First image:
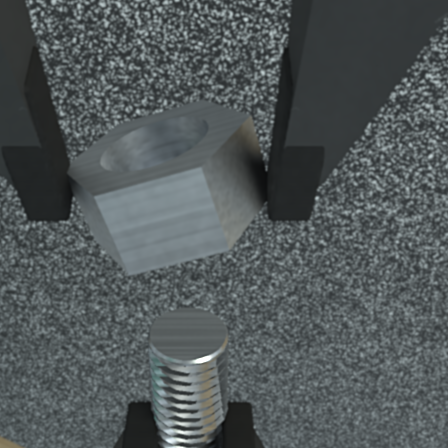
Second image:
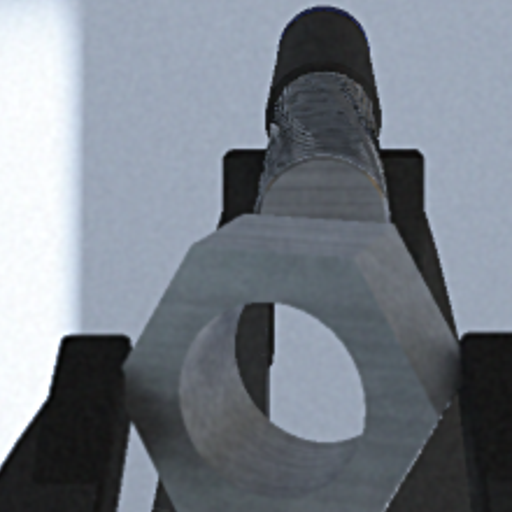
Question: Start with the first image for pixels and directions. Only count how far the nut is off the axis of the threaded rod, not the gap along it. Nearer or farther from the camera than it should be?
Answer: nearer
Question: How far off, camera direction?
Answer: 4.7 mm too close to the camera.
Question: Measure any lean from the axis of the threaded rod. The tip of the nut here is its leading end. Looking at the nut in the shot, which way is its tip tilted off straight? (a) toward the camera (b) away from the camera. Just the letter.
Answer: a
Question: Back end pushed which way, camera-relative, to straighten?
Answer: Toward the camera.
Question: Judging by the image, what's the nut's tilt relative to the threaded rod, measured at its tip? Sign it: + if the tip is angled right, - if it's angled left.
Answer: 17°
